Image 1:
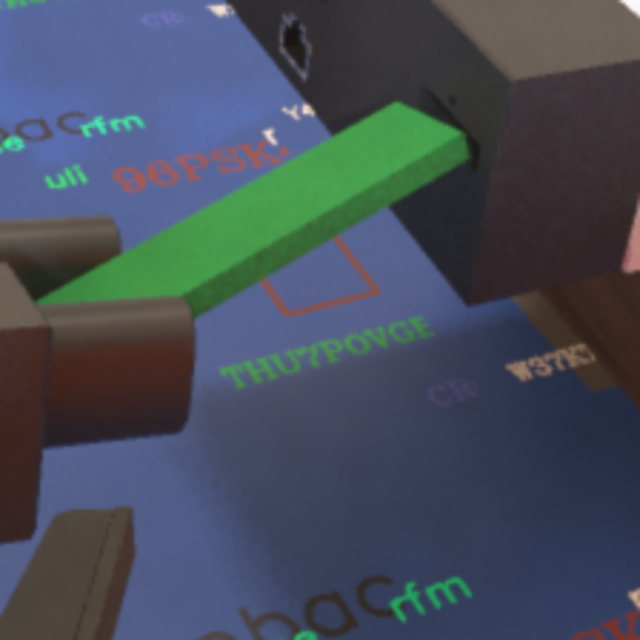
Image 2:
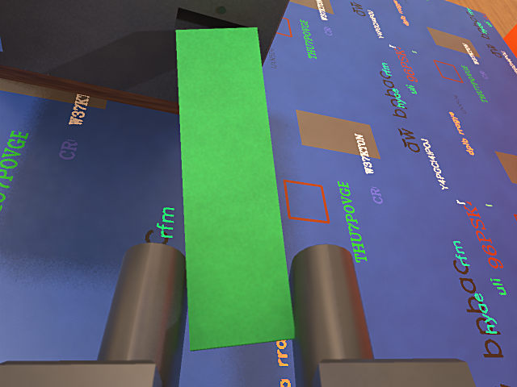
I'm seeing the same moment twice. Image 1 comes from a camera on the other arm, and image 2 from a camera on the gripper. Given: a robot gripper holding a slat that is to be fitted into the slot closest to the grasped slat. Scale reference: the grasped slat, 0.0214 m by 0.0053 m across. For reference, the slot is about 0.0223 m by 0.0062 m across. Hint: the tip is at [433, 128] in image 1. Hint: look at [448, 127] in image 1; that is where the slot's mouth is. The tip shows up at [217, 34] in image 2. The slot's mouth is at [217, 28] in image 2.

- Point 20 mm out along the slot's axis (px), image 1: [351, 144]
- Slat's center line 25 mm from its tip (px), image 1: [321, 192]
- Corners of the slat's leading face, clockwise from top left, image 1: [397, 101], [463, 132], [470, 157], [404, 124]
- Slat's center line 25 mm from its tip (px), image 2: [223, 116]
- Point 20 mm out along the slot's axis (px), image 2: [215, 74]
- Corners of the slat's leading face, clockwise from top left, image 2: [175, 29], [257, 26], [255, 39], [178, 42]
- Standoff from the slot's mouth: 3 mm
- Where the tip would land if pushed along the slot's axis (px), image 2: [217, 27]
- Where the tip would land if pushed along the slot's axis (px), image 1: [448, 125]

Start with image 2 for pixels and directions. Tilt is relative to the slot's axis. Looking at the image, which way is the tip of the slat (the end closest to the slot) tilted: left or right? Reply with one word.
left

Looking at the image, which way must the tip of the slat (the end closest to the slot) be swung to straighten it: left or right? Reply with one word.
right

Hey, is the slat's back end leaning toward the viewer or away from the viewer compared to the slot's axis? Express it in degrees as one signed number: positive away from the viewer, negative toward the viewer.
+17

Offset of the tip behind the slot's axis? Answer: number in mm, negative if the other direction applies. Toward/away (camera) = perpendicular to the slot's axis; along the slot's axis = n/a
0

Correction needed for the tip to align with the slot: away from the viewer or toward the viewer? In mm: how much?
0 mm

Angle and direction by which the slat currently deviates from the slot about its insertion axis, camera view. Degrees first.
16° counterclockwise

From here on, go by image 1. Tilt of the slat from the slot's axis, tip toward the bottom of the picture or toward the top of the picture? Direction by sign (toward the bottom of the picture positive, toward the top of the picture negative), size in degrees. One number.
-18

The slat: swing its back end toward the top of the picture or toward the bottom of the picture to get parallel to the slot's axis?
Up
